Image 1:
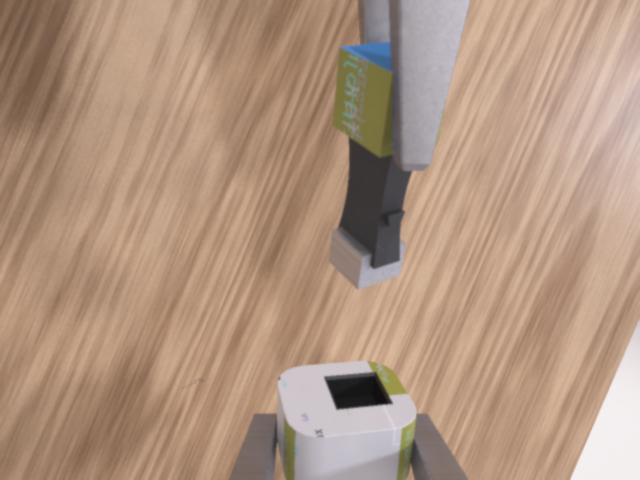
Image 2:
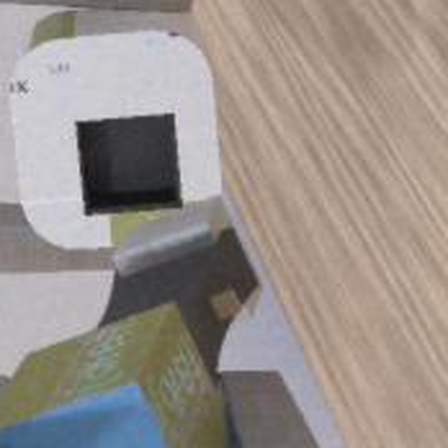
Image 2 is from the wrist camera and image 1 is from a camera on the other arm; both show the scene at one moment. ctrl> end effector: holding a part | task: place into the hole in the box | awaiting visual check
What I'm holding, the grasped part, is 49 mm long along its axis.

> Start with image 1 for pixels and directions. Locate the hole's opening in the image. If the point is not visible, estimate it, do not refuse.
(357, 389)
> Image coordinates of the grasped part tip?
(363, 269)
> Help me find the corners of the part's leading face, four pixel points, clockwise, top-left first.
(330, 263), (368, 251), (397, 276), (357, 290)
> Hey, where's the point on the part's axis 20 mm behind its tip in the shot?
(375, 193)
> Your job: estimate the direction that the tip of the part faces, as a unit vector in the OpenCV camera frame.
[-0.07, 0.83, 0.55]
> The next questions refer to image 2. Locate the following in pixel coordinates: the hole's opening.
(129, 164)
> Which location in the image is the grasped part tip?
(196, 254)
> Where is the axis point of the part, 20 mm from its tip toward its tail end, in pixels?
(160, 331)
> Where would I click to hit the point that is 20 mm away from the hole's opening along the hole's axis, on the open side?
(130, 220)
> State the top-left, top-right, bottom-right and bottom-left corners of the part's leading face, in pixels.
(134, 227), (219, 195), (260, 282), (174, 312)
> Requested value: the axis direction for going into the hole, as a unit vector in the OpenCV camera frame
[0.02, -0.16, 0.99]
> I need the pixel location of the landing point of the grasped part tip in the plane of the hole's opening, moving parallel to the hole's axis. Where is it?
(186, 174)
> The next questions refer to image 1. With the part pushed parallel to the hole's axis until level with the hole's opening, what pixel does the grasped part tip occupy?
(356, 371)
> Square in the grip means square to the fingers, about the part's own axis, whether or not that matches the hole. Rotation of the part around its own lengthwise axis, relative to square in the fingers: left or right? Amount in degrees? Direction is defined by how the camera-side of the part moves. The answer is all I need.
Right, 26.3°
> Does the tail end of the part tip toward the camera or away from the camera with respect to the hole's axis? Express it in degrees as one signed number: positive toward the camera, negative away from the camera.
13.1
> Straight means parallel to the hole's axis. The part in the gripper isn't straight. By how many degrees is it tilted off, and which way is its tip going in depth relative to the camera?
13.1°, tip away from the camera
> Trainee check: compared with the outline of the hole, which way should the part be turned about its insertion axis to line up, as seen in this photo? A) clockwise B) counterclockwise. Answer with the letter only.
A
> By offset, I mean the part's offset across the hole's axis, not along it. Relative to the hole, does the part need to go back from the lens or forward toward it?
Forward toward the lens, 7.8 mm.
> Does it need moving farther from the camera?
No.
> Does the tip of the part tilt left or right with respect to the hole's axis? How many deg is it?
Left, 3.8°
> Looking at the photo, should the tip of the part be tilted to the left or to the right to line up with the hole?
To the right.
